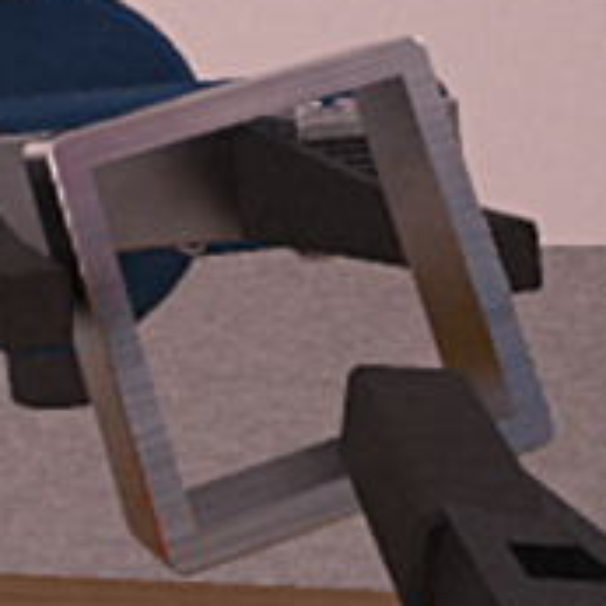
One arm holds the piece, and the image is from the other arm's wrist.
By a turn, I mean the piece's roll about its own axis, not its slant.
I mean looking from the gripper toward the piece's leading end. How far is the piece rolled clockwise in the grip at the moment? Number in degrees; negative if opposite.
11
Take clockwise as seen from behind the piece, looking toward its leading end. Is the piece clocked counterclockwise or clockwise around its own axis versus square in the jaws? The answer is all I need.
Clockwise
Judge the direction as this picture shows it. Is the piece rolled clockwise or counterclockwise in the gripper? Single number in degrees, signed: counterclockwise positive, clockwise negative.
11
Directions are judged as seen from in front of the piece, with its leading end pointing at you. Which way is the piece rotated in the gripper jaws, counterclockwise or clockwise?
Counterclockwise
